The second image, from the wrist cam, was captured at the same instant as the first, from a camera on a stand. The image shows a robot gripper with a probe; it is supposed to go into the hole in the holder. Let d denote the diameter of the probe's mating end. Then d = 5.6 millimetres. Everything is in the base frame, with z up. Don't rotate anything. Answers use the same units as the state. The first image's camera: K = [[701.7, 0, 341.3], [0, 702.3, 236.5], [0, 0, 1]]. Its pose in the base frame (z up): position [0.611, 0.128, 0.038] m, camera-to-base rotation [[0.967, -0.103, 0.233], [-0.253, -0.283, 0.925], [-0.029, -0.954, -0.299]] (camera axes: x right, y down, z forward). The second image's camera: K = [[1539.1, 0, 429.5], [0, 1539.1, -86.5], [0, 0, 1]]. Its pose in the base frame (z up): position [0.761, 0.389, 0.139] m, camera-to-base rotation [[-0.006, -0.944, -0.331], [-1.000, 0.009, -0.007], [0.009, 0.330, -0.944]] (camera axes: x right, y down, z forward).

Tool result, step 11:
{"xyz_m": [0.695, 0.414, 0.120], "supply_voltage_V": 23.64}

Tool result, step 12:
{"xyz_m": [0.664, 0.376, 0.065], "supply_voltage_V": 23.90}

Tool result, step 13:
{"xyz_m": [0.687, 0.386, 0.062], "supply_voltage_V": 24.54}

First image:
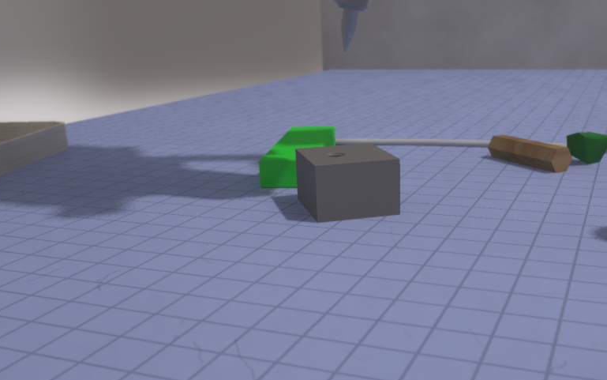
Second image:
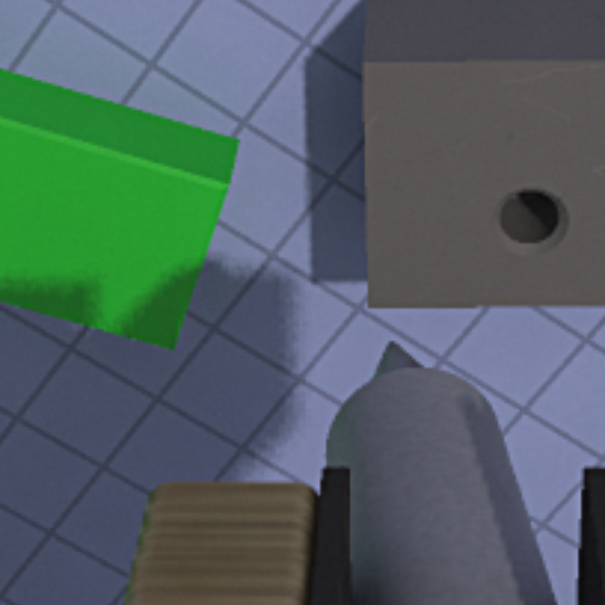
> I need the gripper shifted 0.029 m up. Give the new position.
[0.687, 0.386, 0.091]

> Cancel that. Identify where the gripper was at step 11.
[0.695, 0.414, 0.120]

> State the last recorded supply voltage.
24.54 V

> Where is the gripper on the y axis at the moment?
0.386 m
